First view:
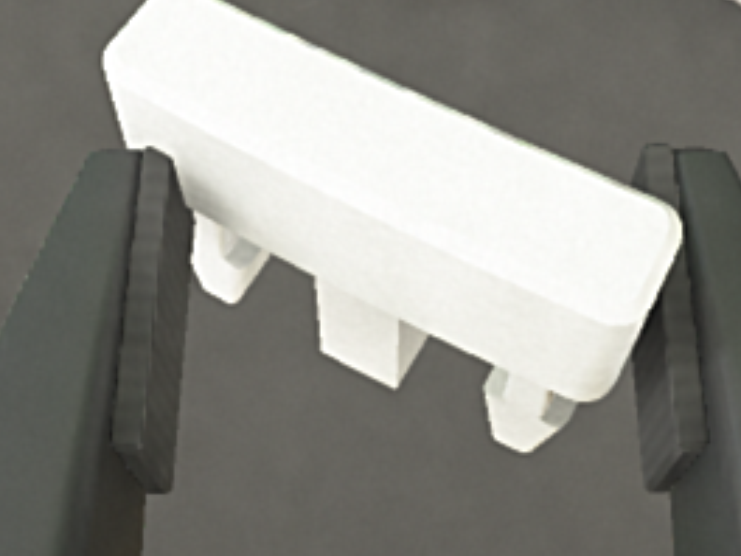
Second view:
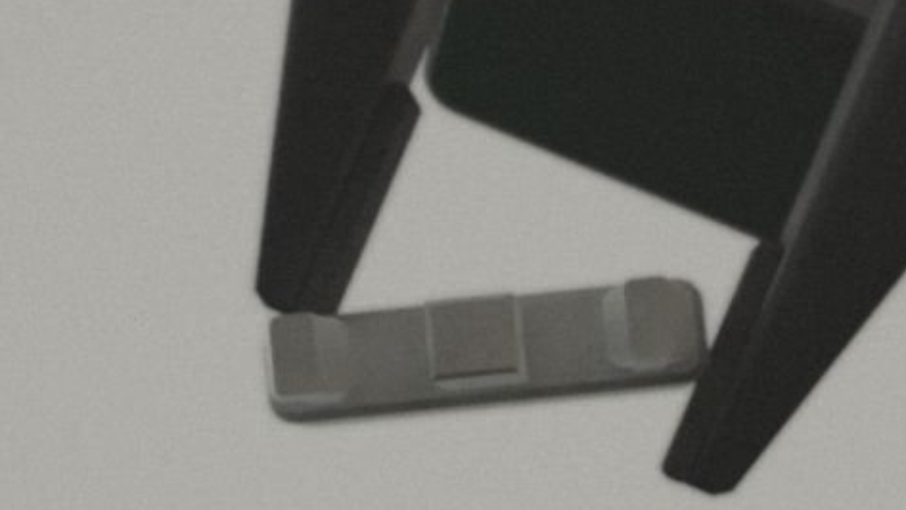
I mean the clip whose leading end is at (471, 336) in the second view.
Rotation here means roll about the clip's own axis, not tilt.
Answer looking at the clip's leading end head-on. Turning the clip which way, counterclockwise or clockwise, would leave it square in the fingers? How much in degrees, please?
29° clockwise
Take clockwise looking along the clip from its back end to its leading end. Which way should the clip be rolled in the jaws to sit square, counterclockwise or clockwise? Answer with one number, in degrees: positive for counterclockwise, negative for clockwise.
29
